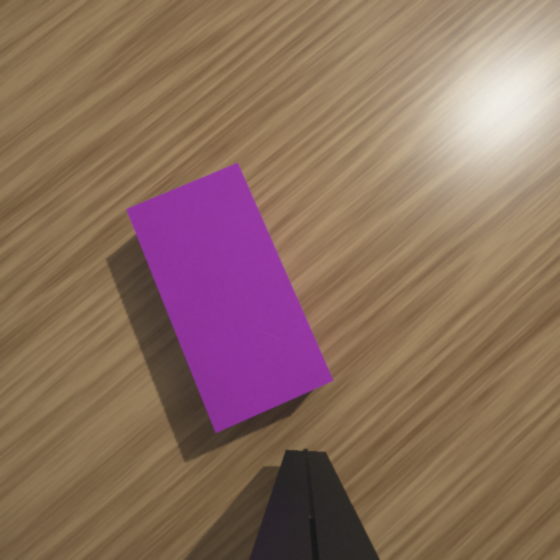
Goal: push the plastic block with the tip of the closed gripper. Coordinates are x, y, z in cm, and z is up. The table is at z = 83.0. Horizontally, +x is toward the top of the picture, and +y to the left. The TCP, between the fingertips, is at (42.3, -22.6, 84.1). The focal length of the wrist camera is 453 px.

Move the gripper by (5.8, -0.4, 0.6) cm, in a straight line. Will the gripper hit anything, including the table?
Yes

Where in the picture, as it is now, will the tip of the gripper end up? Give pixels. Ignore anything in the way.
(316, 307)

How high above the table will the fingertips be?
1.7 cm

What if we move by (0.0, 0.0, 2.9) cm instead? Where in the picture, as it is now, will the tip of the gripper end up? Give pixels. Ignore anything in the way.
(308, 497)

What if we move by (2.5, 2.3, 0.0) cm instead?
(240, 397)

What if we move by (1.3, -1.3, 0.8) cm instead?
(341, 436)
